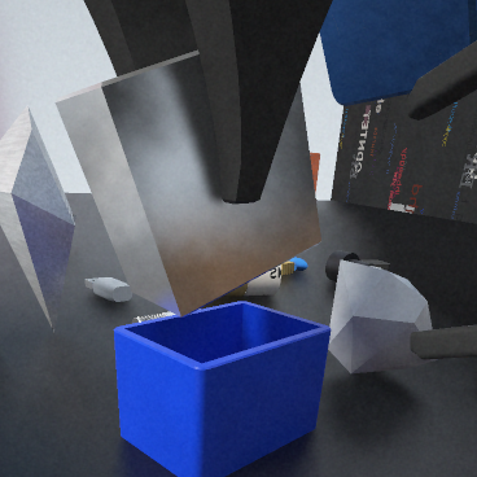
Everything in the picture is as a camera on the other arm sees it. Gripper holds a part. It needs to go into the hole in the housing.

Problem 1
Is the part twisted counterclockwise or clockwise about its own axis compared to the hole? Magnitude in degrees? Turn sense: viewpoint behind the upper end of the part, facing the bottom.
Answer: clockwise, 10.7°

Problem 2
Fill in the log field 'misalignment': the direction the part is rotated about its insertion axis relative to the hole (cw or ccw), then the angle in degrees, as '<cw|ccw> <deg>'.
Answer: cw 10.7

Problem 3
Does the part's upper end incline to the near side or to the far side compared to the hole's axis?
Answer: near side

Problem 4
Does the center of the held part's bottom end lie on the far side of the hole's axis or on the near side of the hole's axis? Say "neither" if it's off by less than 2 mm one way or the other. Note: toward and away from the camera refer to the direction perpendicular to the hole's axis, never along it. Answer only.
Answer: neither

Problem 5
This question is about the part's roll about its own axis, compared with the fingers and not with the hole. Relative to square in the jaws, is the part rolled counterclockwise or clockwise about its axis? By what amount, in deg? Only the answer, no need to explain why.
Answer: counterclockwise, 1.2°

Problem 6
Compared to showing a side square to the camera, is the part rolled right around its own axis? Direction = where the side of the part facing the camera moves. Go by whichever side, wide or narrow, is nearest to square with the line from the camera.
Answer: yes

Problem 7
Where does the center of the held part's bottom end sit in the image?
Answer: [224, 269]

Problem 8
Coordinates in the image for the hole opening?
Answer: [226, 327]

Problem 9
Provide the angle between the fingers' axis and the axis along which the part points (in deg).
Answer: 17.2°

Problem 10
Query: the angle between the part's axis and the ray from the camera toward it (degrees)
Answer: 69.9°

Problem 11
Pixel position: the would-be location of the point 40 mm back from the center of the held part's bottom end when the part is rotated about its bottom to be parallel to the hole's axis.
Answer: [232, 76]

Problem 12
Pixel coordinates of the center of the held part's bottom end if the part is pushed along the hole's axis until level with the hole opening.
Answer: [221, 328]
